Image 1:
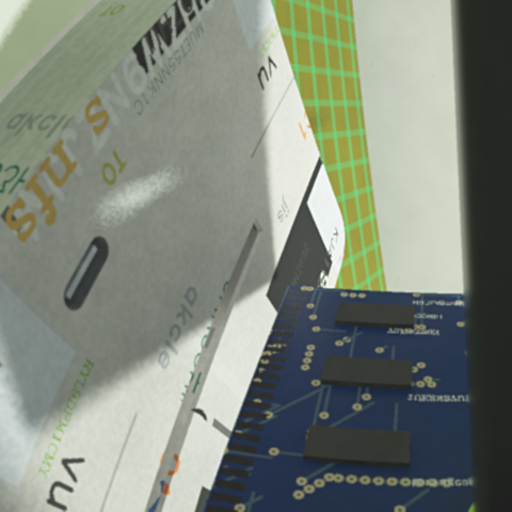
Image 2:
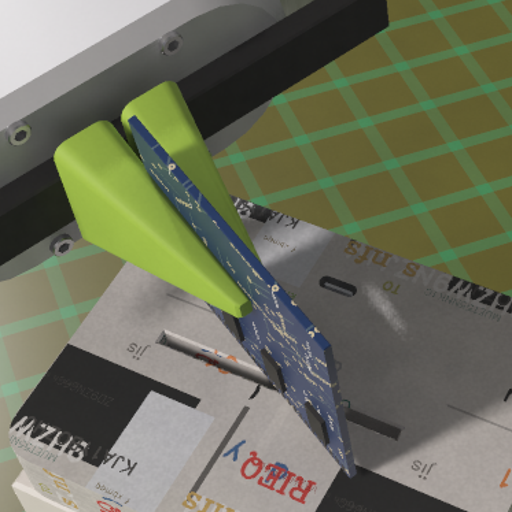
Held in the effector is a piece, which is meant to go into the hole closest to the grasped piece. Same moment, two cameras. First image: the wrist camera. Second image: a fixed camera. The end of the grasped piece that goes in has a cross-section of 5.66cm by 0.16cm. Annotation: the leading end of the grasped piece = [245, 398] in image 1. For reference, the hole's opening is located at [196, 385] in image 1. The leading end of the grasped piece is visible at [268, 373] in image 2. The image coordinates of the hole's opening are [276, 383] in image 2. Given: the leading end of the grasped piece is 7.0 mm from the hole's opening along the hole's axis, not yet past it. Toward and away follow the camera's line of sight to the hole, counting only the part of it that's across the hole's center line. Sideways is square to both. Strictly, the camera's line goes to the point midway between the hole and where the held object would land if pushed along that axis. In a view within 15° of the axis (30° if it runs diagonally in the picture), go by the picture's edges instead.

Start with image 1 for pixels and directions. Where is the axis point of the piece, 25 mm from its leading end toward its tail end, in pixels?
[430, 413]

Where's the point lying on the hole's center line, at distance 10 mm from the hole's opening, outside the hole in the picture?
[259, 399]

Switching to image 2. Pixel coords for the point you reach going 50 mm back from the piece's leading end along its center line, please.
[238, 272]

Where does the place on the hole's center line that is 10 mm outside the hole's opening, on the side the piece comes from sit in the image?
[269, 357]

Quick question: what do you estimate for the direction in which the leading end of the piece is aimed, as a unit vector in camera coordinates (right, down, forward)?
[0.06, 0.47, 0.88]

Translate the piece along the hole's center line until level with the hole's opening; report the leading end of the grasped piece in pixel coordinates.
[273, 391]

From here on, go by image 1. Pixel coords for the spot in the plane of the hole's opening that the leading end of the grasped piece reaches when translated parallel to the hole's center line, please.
[203, 388]

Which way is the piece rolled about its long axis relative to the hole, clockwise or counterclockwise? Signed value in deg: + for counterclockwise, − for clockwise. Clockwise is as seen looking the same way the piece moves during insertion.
-25

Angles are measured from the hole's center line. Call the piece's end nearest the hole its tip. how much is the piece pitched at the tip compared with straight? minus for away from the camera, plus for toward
+11°

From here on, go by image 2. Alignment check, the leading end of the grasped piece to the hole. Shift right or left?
right

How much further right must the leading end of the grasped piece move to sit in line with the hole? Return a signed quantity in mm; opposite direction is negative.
1.0
